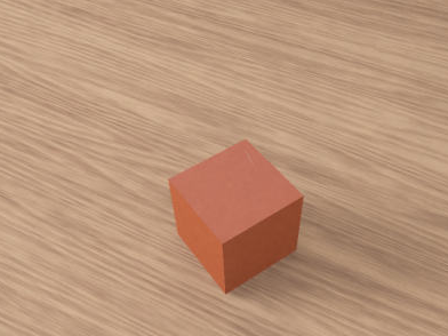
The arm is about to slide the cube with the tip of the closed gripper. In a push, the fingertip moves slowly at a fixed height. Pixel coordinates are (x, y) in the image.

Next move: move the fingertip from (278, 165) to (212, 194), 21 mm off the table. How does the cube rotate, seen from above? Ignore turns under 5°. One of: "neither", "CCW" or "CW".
CCW
